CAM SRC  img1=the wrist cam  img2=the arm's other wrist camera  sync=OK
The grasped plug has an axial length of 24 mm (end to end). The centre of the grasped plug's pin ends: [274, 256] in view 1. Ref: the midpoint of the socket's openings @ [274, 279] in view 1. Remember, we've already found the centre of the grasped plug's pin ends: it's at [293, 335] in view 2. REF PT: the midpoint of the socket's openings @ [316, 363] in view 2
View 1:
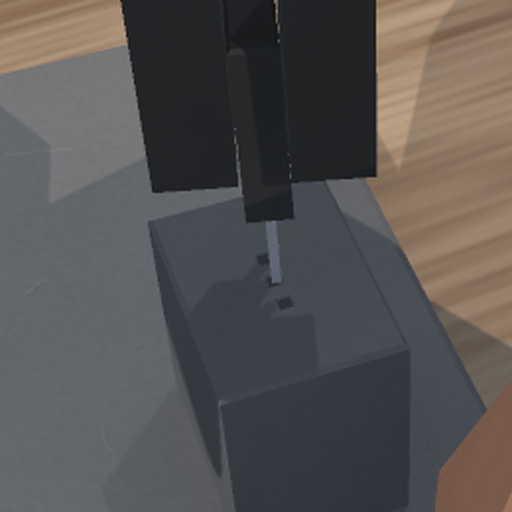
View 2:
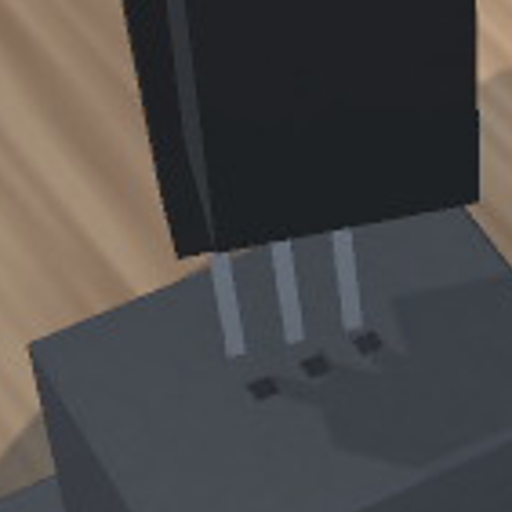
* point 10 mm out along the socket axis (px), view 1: [266, 189]
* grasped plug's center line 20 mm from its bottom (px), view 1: [253, 53]
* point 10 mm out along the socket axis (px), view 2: [299, 200]
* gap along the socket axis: 1.9 mm
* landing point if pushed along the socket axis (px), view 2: [297, 364]
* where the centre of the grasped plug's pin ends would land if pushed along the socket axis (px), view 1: [275, 272]

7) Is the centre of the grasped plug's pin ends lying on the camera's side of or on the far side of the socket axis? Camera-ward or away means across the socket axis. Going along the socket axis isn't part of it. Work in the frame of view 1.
far side

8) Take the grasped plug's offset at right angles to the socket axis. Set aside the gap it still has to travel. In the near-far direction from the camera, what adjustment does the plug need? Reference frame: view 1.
Move it nearer the camera.

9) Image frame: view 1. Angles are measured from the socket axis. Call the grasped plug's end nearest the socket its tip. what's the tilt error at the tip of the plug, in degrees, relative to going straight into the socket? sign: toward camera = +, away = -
+2°

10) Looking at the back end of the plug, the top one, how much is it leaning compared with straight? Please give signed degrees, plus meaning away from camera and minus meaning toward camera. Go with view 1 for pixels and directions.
+2°

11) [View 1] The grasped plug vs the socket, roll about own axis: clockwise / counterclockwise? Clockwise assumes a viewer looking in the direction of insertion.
clockwise

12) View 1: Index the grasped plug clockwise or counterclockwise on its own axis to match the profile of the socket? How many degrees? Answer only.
counterclockwise, 15°
